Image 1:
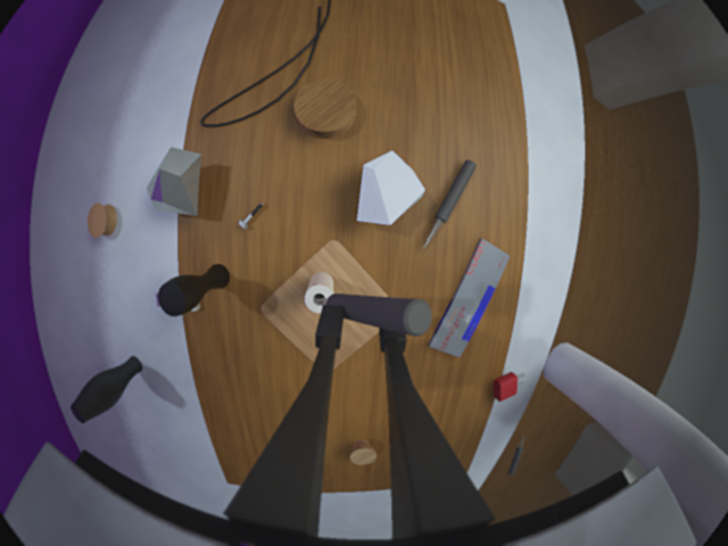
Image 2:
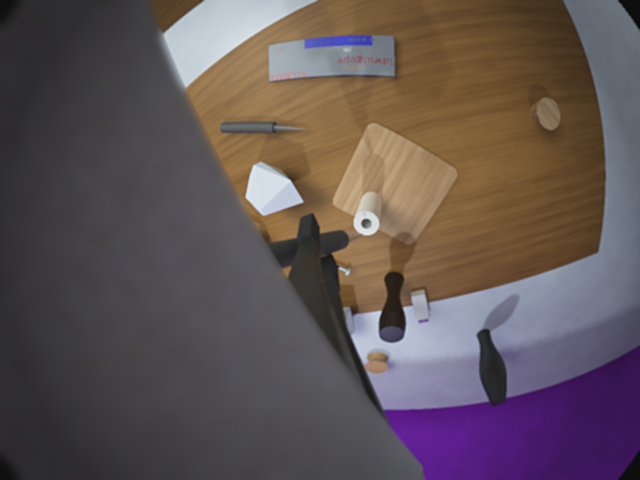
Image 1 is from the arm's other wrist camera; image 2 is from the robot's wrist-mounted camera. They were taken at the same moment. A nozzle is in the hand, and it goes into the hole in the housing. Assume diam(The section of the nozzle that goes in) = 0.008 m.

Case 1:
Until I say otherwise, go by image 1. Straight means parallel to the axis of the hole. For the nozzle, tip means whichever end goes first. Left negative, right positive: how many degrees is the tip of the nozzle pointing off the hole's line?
-20.4°
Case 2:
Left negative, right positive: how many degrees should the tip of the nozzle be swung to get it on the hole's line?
20.4°
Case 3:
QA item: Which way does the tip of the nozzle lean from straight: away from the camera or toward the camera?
The tip leans 16.2° away from the camera.
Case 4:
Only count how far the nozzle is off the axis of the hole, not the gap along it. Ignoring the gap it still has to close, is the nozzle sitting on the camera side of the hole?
Yes
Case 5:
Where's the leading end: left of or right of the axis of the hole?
Left
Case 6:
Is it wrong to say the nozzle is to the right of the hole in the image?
Yes
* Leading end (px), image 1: (315, 301)
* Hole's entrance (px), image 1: (319, 299)
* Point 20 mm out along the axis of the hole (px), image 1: (317, 308)
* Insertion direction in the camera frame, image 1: [-0.12, -0.17, 0.98]
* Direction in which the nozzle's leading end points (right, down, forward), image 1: [-0.50, 0.03, 0.87]
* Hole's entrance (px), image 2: (366, 223)
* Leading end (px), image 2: (362, 234)
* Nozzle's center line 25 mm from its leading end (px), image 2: (346, 238)
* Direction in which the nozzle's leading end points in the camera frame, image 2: [0.56, -0.13, 0.82]
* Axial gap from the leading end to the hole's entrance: 13.3 mm
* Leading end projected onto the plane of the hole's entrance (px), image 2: (364, 226)
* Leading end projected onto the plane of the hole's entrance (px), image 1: (316, 295)
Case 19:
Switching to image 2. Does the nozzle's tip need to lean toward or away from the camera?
It needs to lean toward the camera.
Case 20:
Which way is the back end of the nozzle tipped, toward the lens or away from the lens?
Toward the lens
